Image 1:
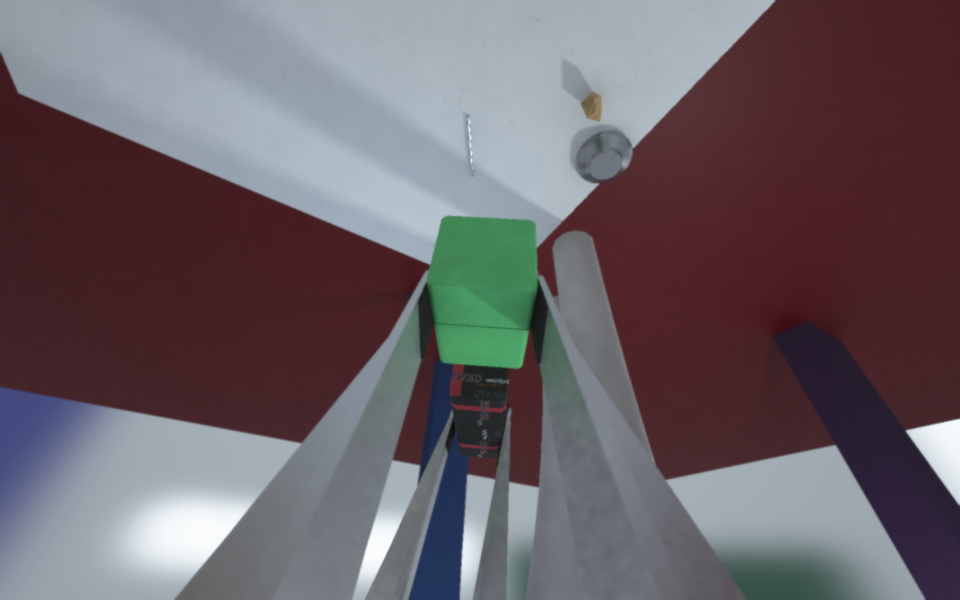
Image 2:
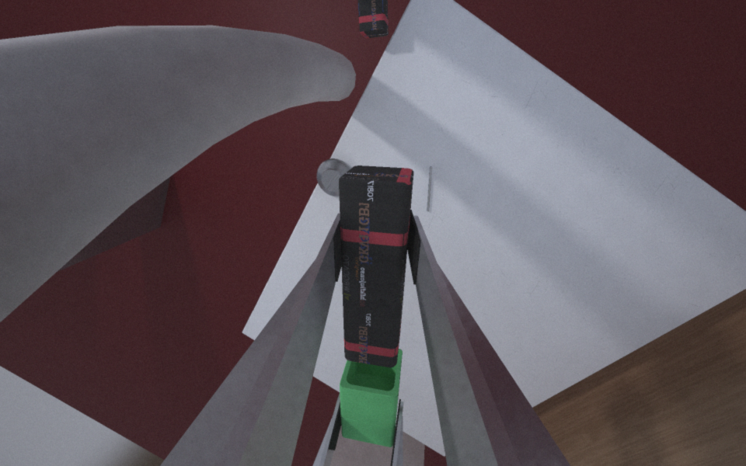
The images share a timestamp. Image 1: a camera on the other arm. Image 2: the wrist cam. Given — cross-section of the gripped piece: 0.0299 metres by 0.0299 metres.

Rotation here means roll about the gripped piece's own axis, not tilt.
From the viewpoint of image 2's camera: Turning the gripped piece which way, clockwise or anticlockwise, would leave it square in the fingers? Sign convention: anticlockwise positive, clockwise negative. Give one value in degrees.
8
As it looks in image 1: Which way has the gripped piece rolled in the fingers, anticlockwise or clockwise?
anticlockwise
